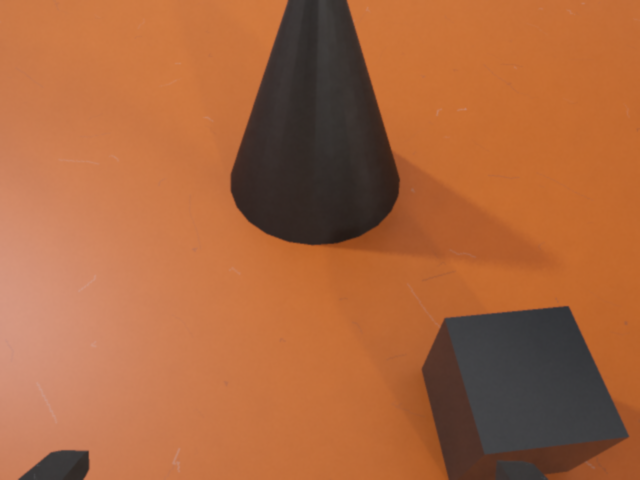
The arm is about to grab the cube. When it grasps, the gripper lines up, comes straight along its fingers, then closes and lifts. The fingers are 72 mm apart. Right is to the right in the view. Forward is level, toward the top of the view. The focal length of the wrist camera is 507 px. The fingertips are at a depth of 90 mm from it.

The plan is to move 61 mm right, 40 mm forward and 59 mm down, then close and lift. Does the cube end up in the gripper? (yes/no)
yes

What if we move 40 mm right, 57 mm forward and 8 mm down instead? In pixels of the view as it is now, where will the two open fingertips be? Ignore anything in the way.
(315, 235) and (593, 242)

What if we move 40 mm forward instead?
(138, 268) and (458, 277)

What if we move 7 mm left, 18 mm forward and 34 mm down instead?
(126, 416) and (412, 424)

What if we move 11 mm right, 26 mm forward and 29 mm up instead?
(136, 243) and (579, 255)

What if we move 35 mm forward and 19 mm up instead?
(104, 235) and (487, 245)
